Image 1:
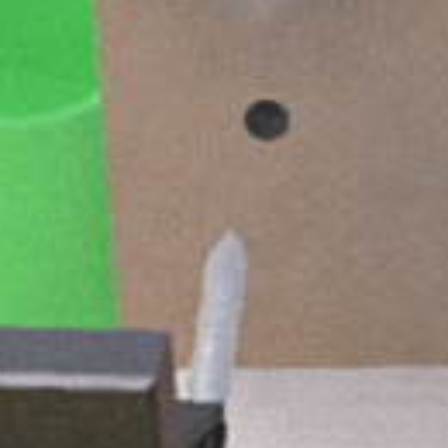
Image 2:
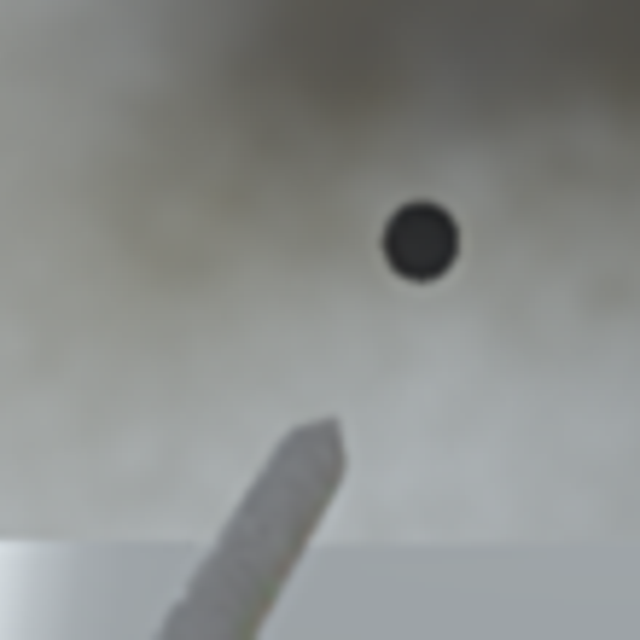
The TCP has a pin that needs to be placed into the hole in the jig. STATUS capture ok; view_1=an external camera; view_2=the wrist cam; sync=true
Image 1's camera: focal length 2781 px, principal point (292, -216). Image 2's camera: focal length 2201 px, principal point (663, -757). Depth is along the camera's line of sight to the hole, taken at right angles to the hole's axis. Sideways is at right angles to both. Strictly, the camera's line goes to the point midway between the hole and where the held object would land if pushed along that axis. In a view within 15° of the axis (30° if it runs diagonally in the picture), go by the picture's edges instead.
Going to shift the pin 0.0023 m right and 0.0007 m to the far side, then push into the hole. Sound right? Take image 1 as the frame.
No. Tilt the pin's back end 2 degrees to the far side, pivoting on its leading end. Then make that move, and slide it straight in.
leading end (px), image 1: (231, 233)
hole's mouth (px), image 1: (266, 120)
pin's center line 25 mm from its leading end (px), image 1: (211, 371)
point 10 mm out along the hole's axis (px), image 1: (261, 168)
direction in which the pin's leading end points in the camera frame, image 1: [0.05, -0.34, 0.94]
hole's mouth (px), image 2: (421, 241)
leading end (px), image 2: (334, 421)
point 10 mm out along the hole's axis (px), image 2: (396, 291)
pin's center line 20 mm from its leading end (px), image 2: (230, 595)
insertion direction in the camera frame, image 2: [0.04, 0.15, 0.99]
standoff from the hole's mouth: 0.0243 m
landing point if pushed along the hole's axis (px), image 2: (405, 278)
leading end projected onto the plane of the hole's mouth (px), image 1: (245, 112)
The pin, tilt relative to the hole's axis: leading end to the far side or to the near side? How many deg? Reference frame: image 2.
near side, 1 degree
